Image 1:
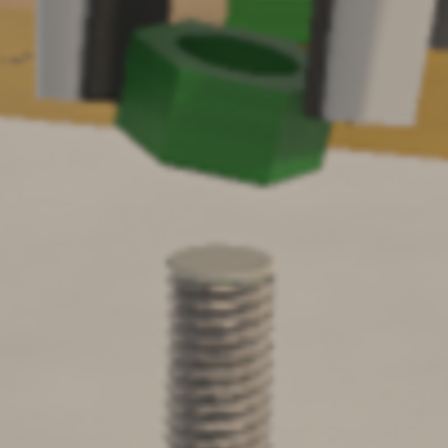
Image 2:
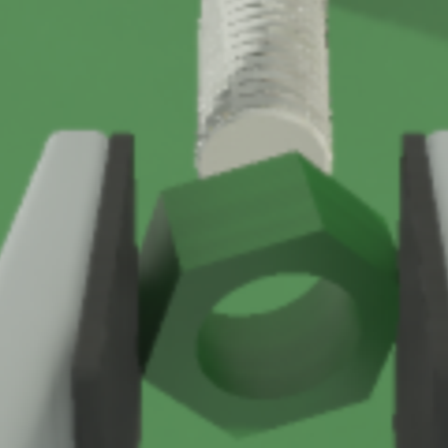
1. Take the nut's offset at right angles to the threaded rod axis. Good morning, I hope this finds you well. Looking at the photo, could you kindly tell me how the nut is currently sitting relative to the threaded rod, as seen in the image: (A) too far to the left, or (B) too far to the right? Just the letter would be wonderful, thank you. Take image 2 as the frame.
A

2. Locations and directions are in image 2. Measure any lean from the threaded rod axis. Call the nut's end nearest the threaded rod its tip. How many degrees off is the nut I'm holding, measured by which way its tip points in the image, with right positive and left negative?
-11.5°

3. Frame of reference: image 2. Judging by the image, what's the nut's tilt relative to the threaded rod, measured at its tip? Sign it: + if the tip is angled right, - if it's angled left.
-11.5°
